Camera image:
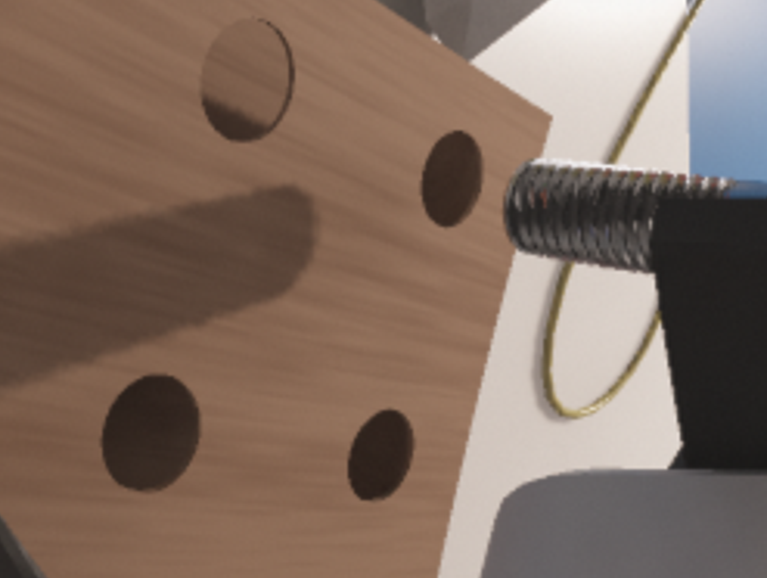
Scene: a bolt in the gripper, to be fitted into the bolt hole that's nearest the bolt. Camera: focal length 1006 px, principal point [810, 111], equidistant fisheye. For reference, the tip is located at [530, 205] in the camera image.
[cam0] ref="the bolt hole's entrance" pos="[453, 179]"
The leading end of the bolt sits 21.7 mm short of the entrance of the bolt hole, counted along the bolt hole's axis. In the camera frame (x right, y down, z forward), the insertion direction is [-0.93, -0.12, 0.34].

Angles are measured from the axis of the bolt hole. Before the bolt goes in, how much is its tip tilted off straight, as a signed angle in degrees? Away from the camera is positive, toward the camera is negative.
+4°

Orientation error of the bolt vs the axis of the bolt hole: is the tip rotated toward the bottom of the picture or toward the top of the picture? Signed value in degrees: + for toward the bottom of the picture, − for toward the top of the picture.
3

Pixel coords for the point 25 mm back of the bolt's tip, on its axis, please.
[634, 220]

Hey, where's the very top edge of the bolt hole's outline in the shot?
[463, 131]

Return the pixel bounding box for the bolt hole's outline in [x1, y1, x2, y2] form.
[421, 130, 483, 227]

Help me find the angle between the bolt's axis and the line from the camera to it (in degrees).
52 degrees

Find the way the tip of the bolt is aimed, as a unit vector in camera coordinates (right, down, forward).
[-0.92, -0.06, 0.38]

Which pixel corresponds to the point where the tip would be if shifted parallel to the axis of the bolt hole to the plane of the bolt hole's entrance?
[449, 188]

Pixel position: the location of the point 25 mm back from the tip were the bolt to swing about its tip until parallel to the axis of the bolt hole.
[637, 227]
